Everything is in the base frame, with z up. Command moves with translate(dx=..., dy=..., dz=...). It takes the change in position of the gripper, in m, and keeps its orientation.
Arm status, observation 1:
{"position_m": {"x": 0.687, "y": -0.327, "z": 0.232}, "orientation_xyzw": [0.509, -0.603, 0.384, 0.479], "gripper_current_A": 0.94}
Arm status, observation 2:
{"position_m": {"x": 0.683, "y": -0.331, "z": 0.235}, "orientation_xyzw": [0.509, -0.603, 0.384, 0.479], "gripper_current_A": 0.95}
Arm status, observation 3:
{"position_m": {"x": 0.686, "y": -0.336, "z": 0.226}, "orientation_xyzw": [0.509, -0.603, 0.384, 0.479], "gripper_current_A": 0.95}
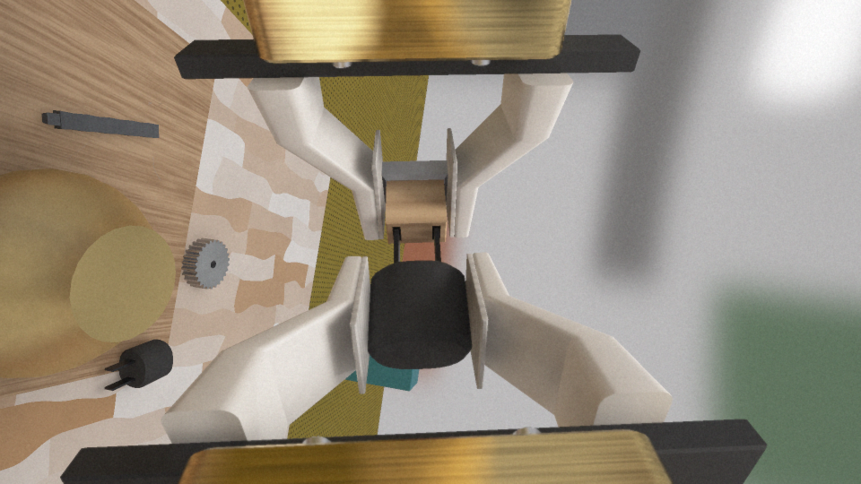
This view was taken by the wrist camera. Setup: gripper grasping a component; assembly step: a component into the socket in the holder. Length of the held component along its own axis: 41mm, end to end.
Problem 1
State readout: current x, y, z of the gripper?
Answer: {"x": 0.686, "y": -0.336, "z": 0.226}
